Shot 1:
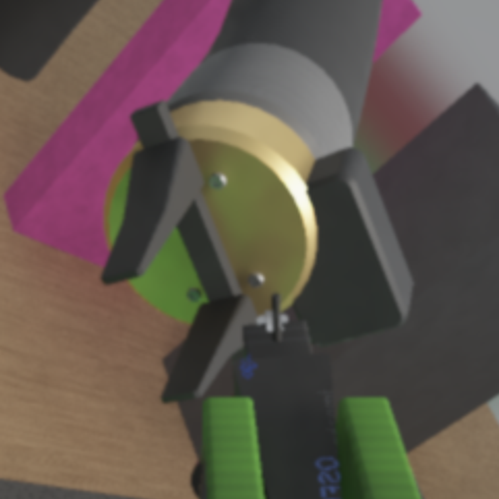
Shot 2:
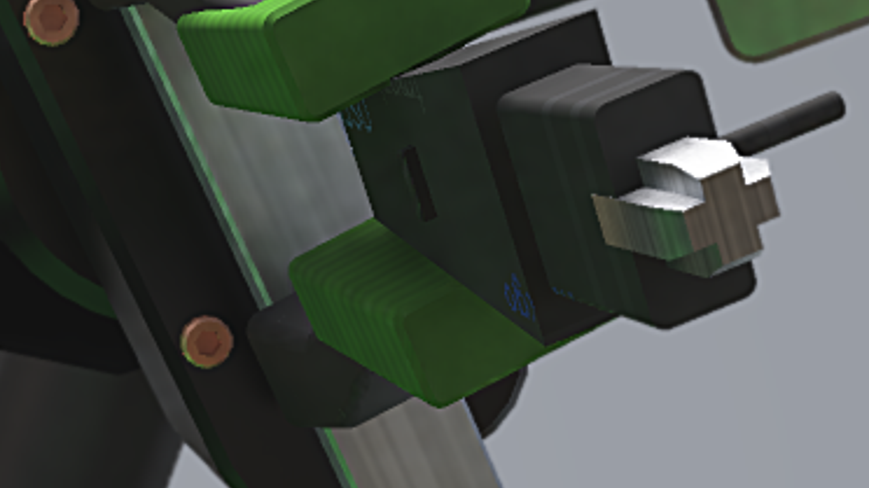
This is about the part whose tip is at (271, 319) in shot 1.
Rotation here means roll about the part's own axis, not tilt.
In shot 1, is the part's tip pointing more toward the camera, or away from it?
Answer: away
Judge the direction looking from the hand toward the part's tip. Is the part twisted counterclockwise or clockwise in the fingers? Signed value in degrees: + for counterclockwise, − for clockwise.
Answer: +5
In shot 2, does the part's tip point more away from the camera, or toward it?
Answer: toward
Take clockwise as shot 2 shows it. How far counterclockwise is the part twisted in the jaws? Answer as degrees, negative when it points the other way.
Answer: -5
